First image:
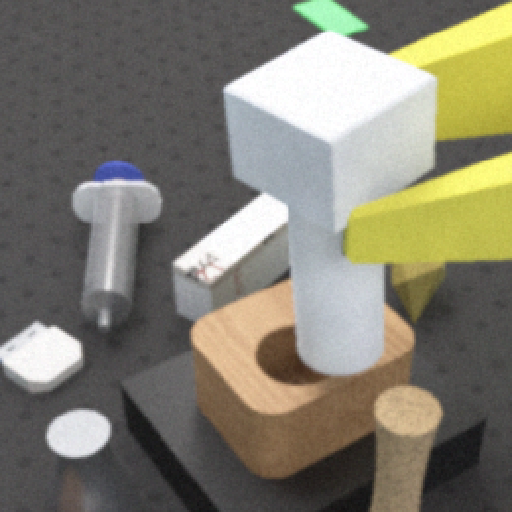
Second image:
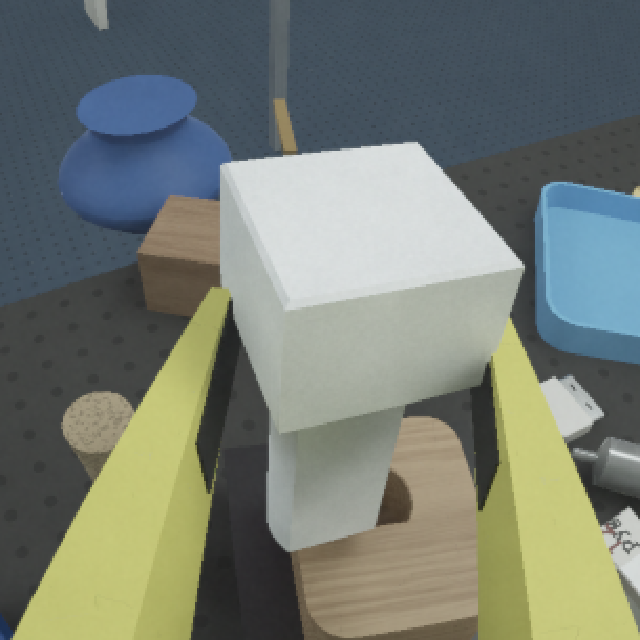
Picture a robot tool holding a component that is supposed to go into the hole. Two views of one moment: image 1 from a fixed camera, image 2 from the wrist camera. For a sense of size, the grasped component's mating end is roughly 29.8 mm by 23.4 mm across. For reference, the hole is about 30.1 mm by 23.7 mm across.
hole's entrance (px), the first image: (298, 354)
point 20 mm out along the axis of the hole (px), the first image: (298, 312)
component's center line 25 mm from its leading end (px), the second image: (328, 465)
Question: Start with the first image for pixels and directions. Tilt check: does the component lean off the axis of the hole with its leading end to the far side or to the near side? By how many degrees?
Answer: 0°
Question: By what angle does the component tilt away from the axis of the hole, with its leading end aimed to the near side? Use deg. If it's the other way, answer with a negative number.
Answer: 0
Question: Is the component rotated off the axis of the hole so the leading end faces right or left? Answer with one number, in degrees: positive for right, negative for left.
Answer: 4
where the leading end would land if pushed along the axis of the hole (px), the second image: (320, 532)
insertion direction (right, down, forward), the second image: [-0.06, 0.73, 0.68]
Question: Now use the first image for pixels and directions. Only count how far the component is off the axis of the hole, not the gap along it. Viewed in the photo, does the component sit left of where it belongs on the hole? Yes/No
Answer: No
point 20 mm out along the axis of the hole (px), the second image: (366, 466)
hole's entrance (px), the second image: (360, 501)
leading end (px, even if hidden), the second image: (321, 516)
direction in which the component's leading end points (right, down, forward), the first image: [0.06, 0.70, 0.71]
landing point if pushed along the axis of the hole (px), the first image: (340, 367)
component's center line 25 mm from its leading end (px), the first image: (338, 291)
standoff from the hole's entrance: 10 mm
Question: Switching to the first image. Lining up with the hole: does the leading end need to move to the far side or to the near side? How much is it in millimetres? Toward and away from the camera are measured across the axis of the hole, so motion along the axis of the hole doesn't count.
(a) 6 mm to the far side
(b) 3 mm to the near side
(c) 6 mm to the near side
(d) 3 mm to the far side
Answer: a
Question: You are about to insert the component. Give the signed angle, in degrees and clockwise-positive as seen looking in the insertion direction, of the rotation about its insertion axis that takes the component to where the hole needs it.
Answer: +10°
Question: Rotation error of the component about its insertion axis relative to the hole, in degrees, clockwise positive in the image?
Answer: -10
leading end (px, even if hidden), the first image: (341, 346)
